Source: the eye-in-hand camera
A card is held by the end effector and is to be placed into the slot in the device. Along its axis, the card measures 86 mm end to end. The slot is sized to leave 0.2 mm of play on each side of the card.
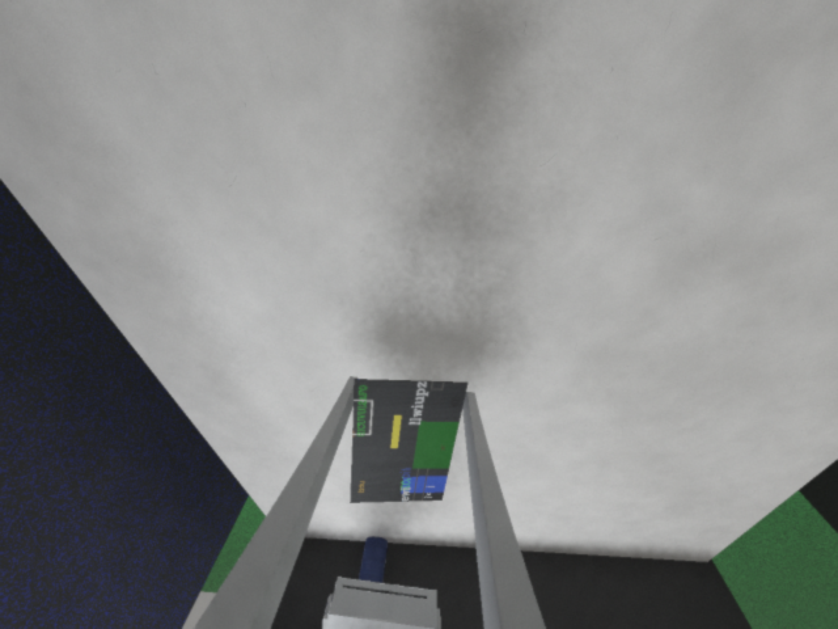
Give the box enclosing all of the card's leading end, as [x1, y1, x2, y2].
[352, 499, 440, 503]

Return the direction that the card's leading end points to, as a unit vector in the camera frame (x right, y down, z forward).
[-0.12, 0.91, 0.40]

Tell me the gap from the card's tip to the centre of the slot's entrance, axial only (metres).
0.0697 m

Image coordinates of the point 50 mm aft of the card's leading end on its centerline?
[405, 437]

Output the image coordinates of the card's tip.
[397, 501]

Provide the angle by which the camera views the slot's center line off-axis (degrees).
24°

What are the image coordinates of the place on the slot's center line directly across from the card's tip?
[393, 522]

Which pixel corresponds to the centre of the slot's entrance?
[384, 591]

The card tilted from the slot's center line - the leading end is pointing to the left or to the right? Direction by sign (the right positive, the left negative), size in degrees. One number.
0

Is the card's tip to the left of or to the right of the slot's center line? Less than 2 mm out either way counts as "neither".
neither

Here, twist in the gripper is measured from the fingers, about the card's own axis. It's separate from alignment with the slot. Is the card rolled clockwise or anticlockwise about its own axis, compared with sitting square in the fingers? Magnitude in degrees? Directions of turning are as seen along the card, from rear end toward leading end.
anticlockwise, 10°

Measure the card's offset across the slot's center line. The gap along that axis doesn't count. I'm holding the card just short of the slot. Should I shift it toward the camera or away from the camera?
I should shift it toward the camera.

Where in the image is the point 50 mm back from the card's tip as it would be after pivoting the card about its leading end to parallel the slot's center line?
[405, 437]

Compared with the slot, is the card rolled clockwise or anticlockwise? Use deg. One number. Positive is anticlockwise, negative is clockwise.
9

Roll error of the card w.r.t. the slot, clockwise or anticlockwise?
anticlockwise
